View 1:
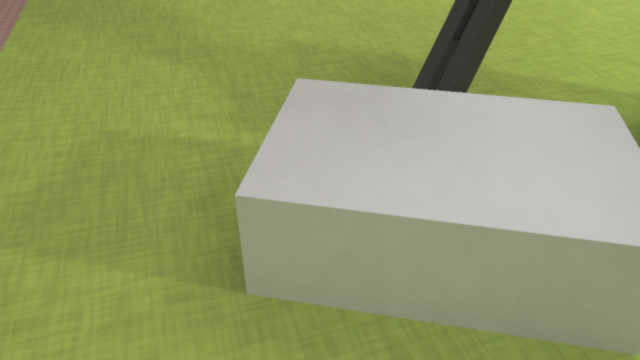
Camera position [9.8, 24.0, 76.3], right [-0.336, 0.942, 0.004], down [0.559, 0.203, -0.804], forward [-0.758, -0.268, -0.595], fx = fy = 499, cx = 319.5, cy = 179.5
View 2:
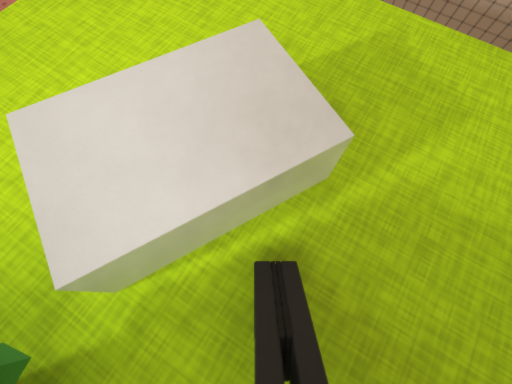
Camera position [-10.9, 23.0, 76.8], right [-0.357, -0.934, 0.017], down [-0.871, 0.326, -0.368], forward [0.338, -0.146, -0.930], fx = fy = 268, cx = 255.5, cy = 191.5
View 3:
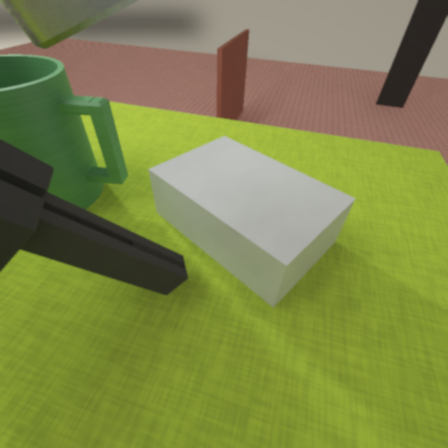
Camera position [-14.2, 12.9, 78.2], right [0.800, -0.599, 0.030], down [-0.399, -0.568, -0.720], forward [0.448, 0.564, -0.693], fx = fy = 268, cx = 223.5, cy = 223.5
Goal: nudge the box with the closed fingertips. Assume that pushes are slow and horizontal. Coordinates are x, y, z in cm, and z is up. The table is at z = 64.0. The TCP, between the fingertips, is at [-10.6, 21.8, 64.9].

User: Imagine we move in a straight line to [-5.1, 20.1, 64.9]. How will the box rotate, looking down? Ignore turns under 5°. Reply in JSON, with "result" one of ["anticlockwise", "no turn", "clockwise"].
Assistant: {"result": "anticlockwise"}

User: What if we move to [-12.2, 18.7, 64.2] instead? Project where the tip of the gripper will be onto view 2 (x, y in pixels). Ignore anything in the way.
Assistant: [351, 288]

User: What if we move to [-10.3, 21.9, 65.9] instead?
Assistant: [272, 269]

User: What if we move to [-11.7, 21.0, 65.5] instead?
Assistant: [304, 298]
